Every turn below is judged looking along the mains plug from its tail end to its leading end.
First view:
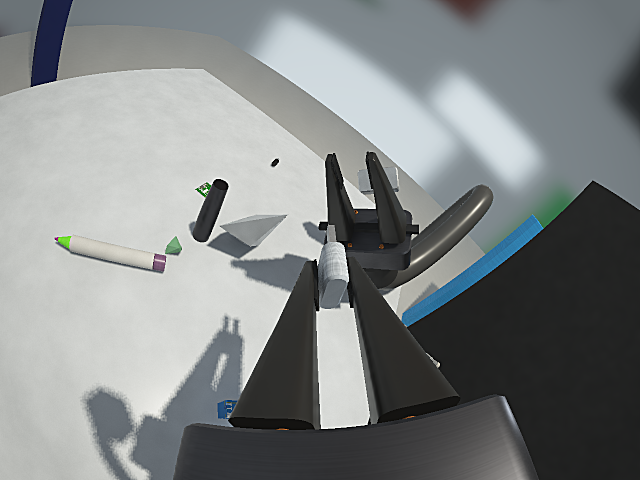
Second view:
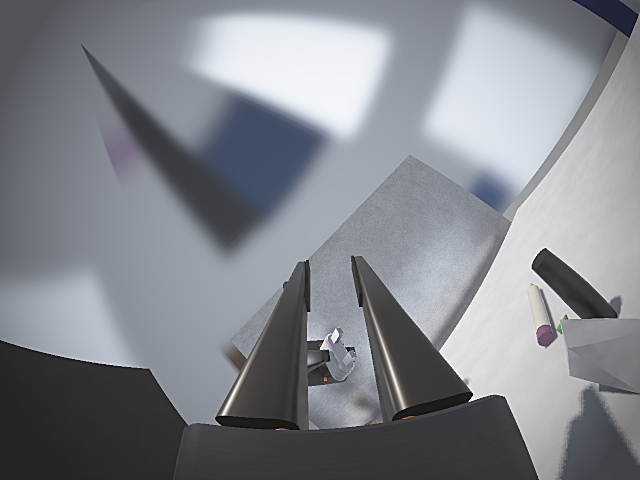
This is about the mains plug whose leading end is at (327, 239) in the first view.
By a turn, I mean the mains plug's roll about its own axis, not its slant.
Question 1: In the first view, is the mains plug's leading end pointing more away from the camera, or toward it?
away
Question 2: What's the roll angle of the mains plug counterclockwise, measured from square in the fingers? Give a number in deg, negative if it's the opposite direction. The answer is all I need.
-13
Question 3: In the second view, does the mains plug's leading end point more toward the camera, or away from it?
toward
